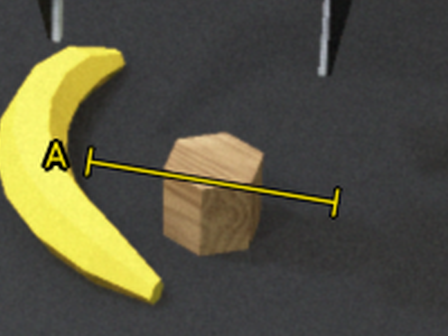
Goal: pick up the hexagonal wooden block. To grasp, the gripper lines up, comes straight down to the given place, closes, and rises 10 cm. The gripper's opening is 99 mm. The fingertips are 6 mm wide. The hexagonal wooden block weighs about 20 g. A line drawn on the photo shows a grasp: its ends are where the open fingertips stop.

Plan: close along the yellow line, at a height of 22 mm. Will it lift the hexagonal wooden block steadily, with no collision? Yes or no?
Yes
